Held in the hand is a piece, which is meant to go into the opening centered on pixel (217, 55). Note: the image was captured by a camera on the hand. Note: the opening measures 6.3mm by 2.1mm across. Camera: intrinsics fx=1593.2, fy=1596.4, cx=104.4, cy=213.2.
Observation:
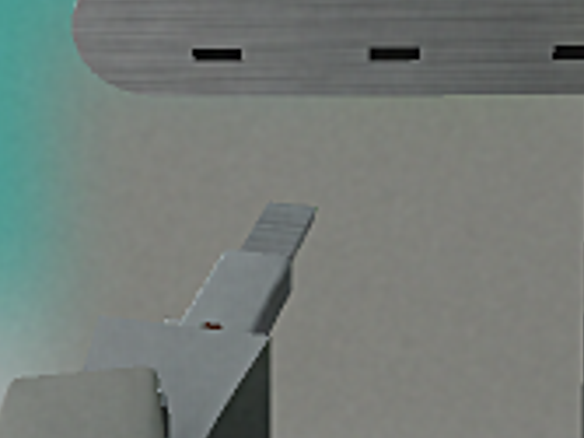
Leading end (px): (292,209)
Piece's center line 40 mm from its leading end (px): (195,382)
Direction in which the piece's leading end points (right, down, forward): [0.33, -0.41, 0.85]
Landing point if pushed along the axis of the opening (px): (307,54)

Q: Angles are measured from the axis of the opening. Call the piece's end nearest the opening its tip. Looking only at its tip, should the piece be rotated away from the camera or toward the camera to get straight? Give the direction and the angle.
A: Toward the camera, 18°

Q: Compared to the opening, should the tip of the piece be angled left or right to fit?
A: Left.

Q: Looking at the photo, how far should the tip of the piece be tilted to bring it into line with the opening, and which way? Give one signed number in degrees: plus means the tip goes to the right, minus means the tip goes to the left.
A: -11°

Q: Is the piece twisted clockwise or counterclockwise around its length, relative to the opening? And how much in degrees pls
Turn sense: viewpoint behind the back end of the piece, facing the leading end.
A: 0 degrees

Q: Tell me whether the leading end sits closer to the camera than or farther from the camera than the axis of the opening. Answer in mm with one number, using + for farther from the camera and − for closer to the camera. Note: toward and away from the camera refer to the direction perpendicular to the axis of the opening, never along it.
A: -1.9

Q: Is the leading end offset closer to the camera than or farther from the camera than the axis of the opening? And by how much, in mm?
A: Closer, 1.9 mm
